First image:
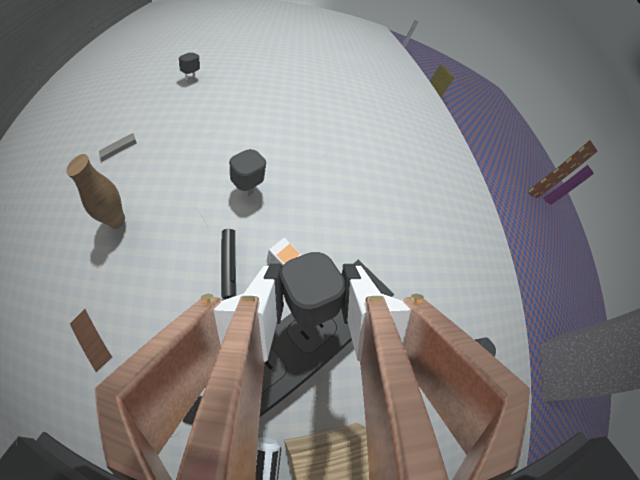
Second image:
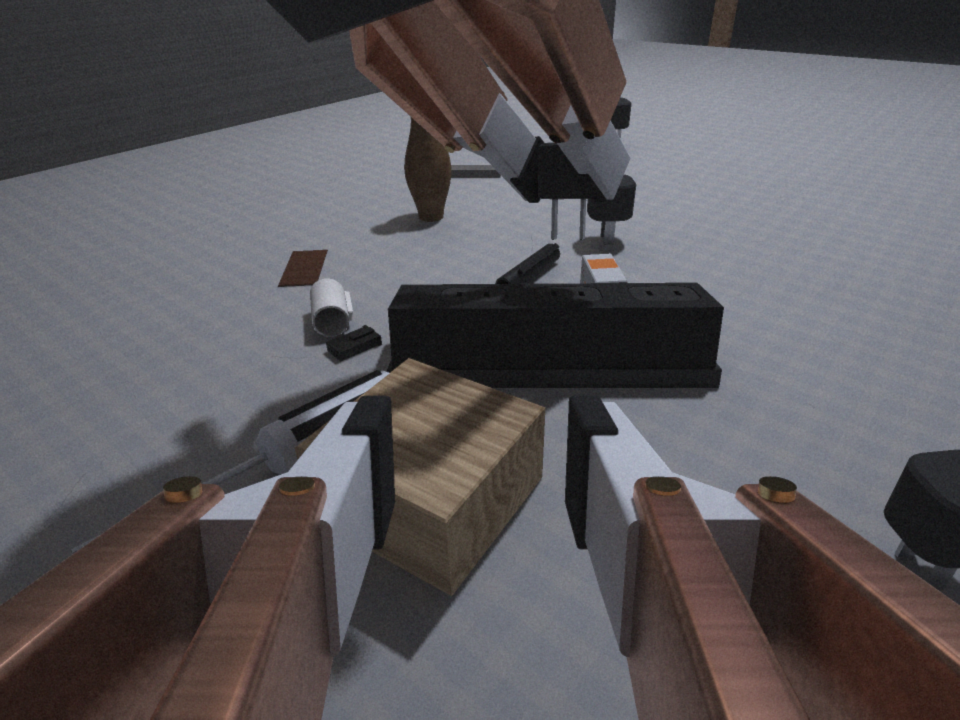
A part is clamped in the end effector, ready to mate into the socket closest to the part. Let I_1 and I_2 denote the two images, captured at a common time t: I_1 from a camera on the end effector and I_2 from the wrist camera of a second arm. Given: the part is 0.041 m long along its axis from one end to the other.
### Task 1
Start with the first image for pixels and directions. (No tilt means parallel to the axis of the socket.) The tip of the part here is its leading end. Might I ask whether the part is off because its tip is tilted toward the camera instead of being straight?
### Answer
Yes
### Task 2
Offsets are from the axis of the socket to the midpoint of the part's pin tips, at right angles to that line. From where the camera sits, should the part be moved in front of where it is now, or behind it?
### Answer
in front
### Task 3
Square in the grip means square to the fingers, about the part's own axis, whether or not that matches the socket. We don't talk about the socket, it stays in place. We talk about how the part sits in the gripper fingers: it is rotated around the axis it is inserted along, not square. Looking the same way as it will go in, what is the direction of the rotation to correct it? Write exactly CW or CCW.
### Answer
CW
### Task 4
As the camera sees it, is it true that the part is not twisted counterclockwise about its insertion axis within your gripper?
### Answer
No
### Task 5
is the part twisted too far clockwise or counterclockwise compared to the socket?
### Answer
clockwise
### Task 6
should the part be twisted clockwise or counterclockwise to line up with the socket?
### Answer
counterclockwise
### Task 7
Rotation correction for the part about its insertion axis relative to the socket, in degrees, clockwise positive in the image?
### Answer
-16
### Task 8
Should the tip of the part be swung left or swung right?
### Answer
It should be swung left.
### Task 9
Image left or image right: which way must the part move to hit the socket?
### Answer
Image right
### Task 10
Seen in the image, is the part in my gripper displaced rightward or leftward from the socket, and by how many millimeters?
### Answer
Leftward, 2.9 mm
